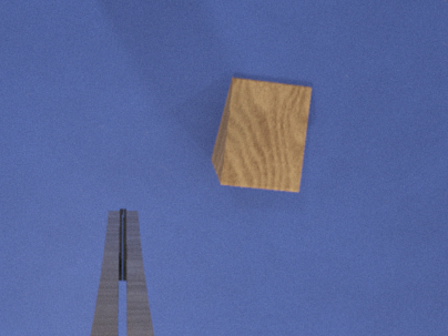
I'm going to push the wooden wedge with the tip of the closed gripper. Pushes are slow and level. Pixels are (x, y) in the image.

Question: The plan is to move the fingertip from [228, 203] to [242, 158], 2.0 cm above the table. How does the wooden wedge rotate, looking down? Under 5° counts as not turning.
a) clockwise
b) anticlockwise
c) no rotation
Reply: a
